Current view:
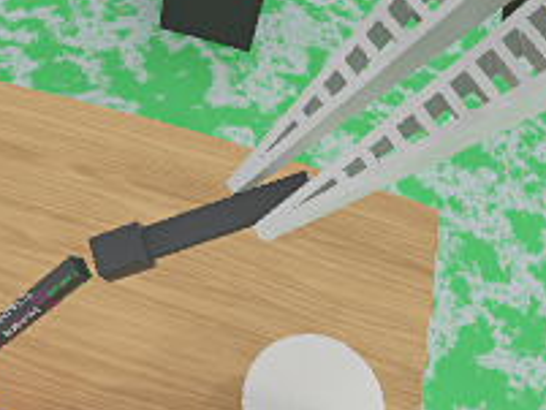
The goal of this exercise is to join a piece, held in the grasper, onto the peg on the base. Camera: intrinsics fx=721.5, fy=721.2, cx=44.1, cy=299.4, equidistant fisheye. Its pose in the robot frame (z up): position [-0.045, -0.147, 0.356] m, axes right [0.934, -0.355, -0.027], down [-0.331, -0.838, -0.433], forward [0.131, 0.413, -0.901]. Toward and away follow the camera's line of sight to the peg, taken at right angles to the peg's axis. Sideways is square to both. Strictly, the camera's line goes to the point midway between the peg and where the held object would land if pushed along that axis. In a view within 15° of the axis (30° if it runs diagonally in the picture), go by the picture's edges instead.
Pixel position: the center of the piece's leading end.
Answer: (98, 261)

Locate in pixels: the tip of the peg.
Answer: (81, 266)

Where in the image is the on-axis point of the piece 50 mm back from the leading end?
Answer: (261, 204)

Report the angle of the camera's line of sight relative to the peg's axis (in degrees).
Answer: 63 deg

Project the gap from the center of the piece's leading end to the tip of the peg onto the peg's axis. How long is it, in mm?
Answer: 5 mm

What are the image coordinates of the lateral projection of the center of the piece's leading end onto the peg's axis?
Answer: (93, 256)

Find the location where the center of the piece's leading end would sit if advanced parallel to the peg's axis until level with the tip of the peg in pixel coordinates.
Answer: (86, 270)

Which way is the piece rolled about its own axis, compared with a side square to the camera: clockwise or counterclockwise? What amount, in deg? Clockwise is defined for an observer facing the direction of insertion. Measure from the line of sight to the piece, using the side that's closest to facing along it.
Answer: Hard to tell from this view: somewhere between 29 deg clockwise and 3 deg counterclockwise. I'd look again from closer, or from another side.

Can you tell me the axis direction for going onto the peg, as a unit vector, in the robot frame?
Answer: [-0.74, 0.00, -0.67]

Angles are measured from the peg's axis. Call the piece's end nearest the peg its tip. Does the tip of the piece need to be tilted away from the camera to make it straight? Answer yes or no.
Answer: yes

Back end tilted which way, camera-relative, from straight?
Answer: Away from the camera.

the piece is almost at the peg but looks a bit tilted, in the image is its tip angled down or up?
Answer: its tip is angled up.

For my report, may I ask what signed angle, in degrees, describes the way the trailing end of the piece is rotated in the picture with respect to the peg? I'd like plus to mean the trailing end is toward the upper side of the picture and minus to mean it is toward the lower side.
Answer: -19°

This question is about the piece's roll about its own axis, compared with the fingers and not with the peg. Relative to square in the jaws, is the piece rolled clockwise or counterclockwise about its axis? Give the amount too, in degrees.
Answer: Unclear from this view: probably between 1 deg clockwise and 31 deg counterclockwise. I'd look again from closer, or from another side.

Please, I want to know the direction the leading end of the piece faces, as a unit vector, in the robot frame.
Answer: [-0.90, 0.19, -0.40]

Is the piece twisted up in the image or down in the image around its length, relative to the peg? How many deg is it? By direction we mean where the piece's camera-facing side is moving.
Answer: Hard to tell from this view: somewhere between 23 deg up and 9 deg down. I'd look again from closer, or from another side.
